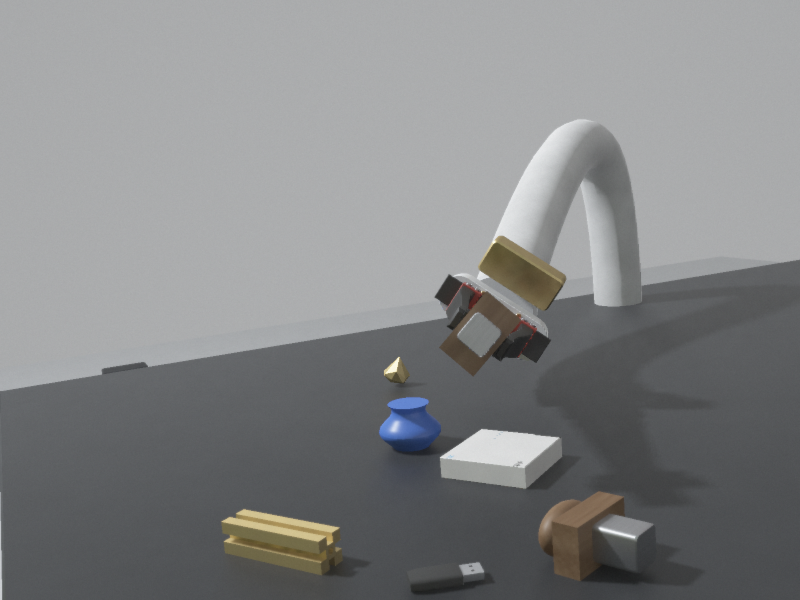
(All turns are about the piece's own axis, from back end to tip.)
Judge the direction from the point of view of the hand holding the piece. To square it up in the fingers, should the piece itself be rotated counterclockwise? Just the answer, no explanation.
no
